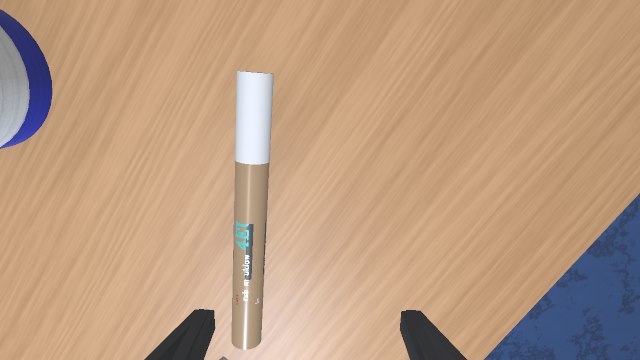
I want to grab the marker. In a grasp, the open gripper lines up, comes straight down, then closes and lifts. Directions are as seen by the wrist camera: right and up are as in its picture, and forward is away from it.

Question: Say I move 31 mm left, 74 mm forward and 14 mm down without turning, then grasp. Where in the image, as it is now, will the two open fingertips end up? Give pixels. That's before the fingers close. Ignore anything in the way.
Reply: [195, 293] and [312, 293]

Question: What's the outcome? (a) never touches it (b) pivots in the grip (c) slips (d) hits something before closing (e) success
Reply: e
